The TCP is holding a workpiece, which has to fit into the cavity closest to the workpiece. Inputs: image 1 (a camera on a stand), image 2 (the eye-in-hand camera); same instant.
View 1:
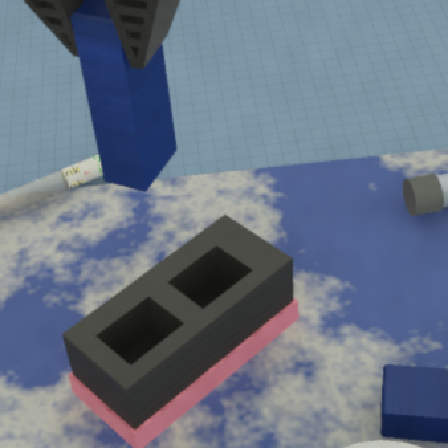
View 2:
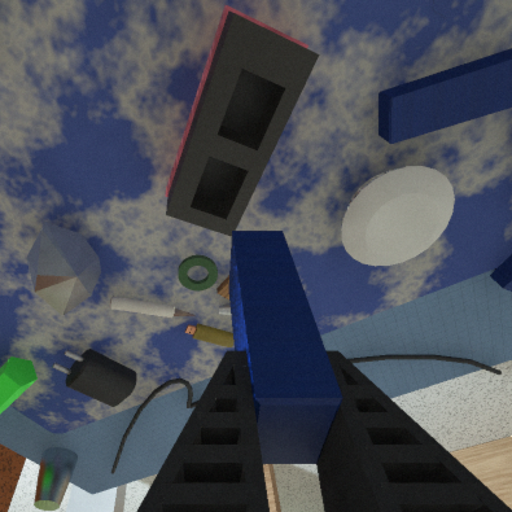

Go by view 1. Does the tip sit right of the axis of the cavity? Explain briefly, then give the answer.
Tip at (141, 167), cavity at (139, 329)
Gap along the axis ≈ 75.9 mm
Pushed straight in, it lands at (165, 320)
Its miss has a component of 26.4 px right
Scale that way ≈ 2.69 px/mm
Offset = 26.4 / 2.69 = 9.8 mm
=> yes

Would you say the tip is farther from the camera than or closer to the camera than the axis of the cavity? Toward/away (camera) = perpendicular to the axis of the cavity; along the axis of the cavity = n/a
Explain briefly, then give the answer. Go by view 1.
View 1: tip at (141, 167), cavity at (139, 329)
View 2: tip at (253, 260), cavity at (218, 189)
Let g be the gap along the axis, d the offset away from view 1's camera, and s the offset to the right in view 1
s ≈ 9.8 mm
In view 1 it looks 51.0 mm out along the axis: 0.65 g + 0.76 d - 0.02 s = 51.0
In view 2 it looks 23.2 mm out along the axis: 0.39 g - 0.84 d - 0.39 s = 23.2
Solving: g = 75.4 mm, d = 2.9 mm
=> farther

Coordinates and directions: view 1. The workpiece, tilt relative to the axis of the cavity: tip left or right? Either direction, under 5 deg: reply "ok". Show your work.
Tip at (141, 167)
30 mm back along its center line: (128, 92)
If it were straight, that would be at (129, 93)
The difference has a component of 1.2 px left
At about 3.31 px/mm, that's 1.2 / 3.31 = 0.4 mm
Its tail end leans asin(0.4 / 30) = 1° that way, so its tip points right
=> ok

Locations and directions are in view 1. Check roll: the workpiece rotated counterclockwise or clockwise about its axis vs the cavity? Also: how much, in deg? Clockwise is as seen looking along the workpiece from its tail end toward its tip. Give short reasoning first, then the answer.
Across its tip, its midline runs from (123, 163) to (159, 171)
Matched to the cavity, that would run from (127, 158) to (155, 176)
So it's rolled about 21° counterclockwise
=> 21 deg counterclockwise

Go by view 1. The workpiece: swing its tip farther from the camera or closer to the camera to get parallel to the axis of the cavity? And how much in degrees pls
1 deg farther

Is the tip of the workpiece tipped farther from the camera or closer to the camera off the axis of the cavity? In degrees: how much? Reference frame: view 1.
1 deg closer
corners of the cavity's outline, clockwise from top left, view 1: (95, 335), (148, 296), (184, 323), (130, 365)
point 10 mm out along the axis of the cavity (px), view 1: (136, 312)
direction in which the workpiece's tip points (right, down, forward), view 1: [0.14, 0.73, 0.66]
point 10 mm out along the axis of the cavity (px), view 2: (219, 198)
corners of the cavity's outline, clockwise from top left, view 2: (209, 155), (248, 170), (226, 219), (189, 207)
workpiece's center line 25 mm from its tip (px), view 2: (264, 310)
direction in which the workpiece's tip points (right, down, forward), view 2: [0.00, -0.64, 0.77]
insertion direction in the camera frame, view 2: [-0.02, -0.65, 0.76]
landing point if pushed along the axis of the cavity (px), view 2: (232, 173)
